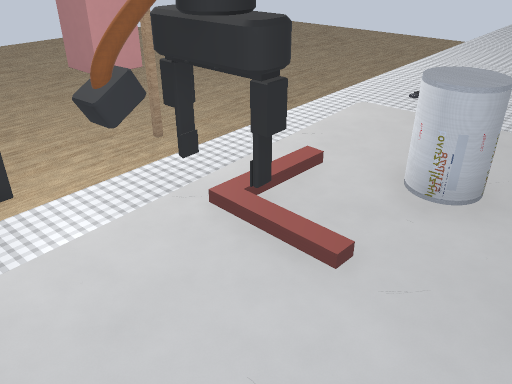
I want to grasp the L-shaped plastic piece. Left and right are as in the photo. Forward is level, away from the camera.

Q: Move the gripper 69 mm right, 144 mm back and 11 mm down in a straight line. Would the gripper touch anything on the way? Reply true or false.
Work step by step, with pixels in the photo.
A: Path of the gripper's tip: (222, 168) to (318, 283)
Height above the table: 35 mm to 24 mm
Nothing is in the way.
Answer: false
